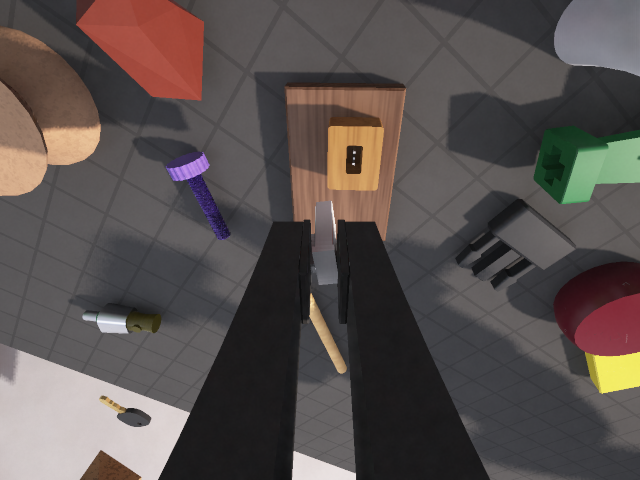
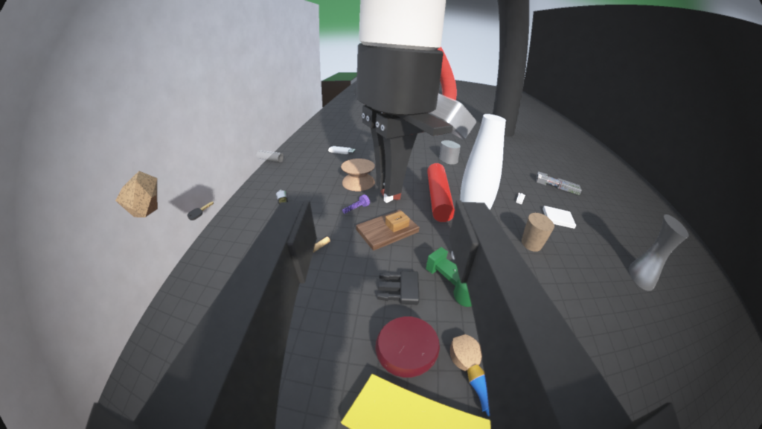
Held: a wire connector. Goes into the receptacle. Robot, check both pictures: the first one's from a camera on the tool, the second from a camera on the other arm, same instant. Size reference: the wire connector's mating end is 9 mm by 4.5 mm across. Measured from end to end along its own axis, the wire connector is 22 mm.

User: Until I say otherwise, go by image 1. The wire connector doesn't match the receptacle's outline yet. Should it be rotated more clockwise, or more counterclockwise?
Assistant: It should be rotated more clockwise.
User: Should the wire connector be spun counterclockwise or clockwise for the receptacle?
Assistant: Clockwise
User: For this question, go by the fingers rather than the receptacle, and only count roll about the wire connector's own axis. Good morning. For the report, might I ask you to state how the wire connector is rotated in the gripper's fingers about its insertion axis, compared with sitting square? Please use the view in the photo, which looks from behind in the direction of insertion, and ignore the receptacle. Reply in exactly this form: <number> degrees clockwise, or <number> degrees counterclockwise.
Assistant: 8 degrees counterclockwise
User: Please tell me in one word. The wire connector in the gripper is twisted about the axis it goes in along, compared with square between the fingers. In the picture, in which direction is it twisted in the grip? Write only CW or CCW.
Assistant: CCW
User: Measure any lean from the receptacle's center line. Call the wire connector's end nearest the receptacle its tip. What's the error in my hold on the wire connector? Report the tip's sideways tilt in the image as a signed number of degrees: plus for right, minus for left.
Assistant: -3°
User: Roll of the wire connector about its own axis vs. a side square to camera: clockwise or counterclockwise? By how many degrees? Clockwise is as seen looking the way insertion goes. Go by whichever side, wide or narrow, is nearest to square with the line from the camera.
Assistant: Counterclockwise, 7°
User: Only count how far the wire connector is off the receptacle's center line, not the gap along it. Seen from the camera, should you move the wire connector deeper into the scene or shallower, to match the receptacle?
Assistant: Shallower
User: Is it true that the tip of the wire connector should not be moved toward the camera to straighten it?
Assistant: Yes
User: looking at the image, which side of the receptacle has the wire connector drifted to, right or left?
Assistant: left
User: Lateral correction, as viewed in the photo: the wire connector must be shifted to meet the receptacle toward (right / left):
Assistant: Right
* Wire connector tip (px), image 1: (325, 214)
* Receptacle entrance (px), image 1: (354, 160)
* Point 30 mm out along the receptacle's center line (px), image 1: (356, 208)
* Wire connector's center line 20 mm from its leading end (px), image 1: (326, 261)
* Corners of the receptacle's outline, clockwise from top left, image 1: (346, 145), (363, 145), (361, 174), (345, 173)
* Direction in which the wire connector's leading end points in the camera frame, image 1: [0.00, -0.62, 0.79]
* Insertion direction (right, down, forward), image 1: [0.06, -0.58, 0.81]
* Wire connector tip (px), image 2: (388, 200)
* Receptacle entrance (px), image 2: (397, 217)
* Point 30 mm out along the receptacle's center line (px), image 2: (399, 194)
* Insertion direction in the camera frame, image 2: [-0.02, 0.80, 0.60]
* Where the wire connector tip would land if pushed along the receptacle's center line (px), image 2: (387, 216)
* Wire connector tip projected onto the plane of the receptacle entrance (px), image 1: (329, 181)
